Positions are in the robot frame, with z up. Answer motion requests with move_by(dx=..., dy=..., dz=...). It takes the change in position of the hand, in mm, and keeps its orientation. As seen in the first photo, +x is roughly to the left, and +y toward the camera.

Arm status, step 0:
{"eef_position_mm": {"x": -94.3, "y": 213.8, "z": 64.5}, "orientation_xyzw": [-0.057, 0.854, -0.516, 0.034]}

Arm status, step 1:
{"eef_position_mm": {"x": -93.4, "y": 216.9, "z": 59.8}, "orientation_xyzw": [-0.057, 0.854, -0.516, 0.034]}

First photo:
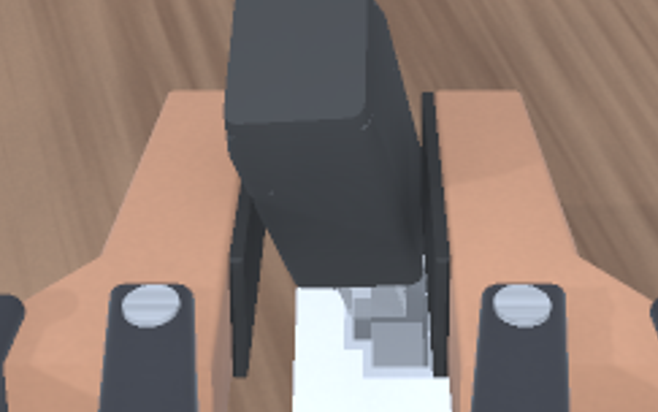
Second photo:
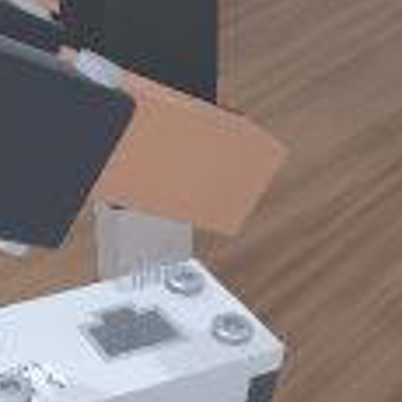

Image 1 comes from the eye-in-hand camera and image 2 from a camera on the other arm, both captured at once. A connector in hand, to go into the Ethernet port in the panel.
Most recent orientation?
[-0.057, 0.854, -0.516, 0.034]
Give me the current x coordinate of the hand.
-93.4 mm
